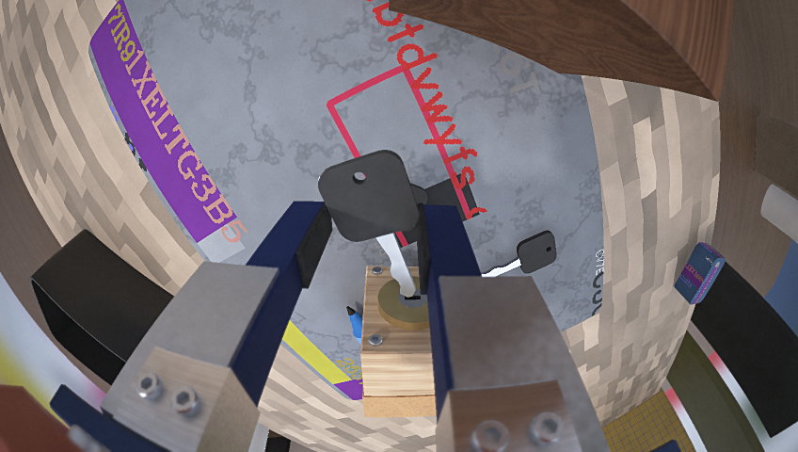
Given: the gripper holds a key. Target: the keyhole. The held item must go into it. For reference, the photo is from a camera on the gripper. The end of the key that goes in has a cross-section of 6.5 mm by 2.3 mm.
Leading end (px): (409, 294)
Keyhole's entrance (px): (412, 297)
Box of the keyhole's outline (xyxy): [404, 295, 420, 299]
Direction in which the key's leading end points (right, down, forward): [0.30, 0.80, 0.52]
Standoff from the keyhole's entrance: 6.1 mm
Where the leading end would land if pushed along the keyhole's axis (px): (408, 305)
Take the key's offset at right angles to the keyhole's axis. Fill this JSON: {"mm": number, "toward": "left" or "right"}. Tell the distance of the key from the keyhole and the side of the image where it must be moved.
{"mm": 1.2, "toward": "right"}
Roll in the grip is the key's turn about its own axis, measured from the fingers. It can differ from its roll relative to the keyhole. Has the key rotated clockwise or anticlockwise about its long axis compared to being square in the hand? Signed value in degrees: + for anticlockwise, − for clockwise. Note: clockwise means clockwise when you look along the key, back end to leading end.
1
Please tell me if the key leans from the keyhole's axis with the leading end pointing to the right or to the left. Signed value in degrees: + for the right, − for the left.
20
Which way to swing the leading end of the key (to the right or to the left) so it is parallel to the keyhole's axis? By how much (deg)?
Left, 20°
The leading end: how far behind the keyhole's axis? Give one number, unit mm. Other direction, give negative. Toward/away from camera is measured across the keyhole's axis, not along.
-5.1
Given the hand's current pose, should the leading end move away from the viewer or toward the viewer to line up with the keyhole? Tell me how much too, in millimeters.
Away, 5.1 mm
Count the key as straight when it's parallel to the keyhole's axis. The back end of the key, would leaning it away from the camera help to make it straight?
Yes
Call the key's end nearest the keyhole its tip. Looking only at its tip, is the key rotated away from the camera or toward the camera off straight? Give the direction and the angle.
Away from the camera, 6°
